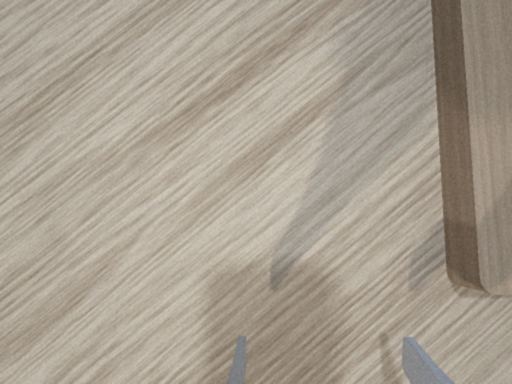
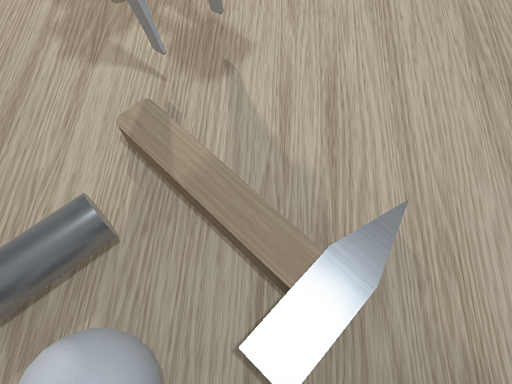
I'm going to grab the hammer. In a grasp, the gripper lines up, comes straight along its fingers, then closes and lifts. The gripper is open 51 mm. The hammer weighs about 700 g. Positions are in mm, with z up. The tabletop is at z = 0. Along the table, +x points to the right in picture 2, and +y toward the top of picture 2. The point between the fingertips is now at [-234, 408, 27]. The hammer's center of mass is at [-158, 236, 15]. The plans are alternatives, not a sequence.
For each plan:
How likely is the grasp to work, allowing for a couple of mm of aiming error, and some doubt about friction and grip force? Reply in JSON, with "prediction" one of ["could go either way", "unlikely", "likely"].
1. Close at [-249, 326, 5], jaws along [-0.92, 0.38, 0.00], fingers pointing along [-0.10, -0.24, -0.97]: {"prediction": "unlikely"}
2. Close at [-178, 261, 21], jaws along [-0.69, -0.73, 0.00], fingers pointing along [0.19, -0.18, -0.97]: {"prediction": "could go either way"}
